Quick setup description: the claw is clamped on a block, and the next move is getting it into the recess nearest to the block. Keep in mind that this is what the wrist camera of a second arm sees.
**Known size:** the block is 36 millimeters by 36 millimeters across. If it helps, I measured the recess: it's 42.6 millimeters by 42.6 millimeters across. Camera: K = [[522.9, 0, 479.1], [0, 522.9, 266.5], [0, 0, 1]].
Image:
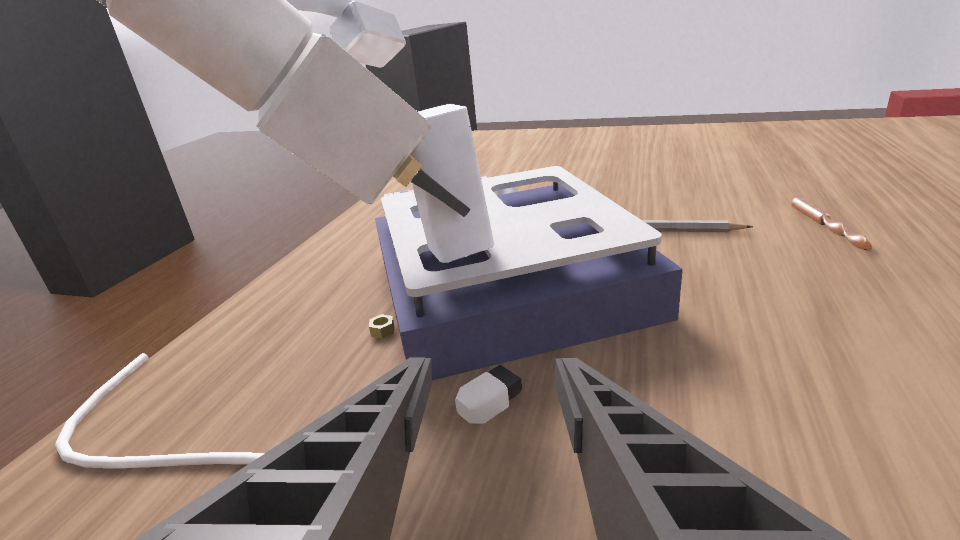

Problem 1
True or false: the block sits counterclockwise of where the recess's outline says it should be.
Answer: True.
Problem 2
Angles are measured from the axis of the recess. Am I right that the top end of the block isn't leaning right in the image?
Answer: Yes
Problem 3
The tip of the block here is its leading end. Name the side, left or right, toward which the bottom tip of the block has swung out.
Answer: right
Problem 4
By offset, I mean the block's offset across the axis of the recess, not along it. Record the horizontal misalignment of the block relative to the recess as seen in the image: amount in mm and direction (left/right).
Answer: 5 mm right
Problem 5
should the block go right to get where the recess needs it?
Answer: no
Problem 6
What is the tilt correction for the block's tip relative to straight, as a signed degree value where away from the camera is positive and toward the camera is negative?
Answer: +3.4°
